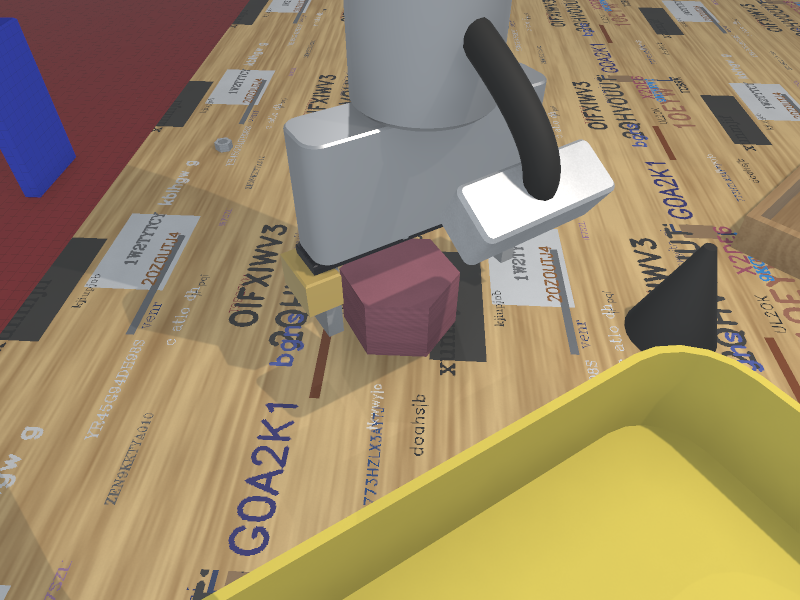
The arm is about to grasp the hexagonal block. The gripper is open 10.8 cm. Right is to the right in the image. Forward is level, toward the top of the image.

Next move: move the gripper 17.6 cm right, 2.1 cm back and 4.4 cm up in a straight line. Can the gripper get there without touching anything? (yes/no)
no
